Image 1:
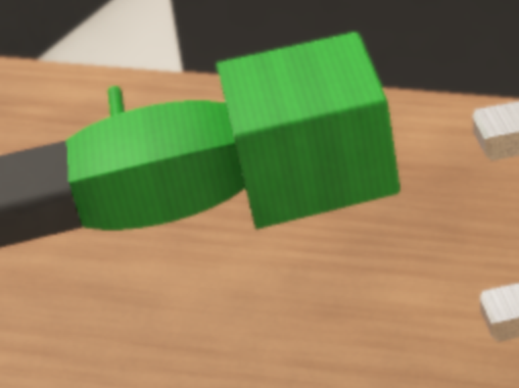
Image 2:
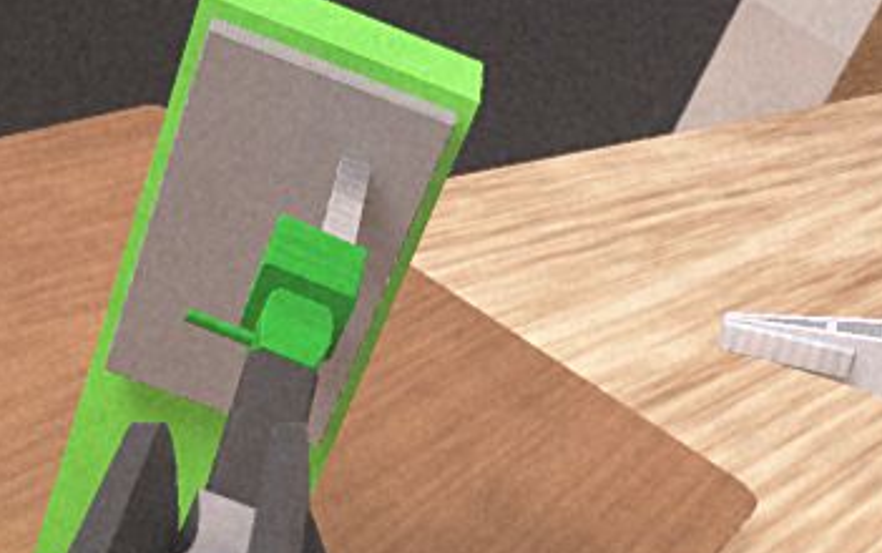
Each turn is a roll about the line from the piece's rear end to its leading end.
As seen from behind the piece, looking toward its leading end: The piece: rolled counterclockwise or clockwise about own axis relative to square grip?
Clockwise
